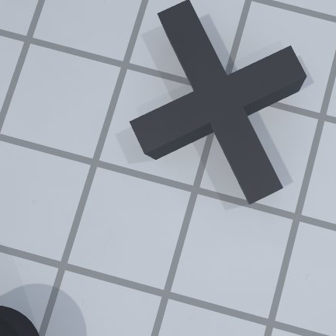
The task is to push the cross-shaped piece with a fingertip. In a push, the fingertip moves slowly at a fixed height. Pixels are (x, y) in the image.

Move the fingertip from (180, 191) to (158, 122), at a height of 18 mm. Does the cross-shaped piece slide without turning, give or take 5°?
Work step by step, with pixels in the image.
In the image, it goes mostly up.
The center of mass is at (220, 105).
The push's line passes left of the center of mass.
Pushing up, left of the center of mass, turns it clockwise.
Answer: No.
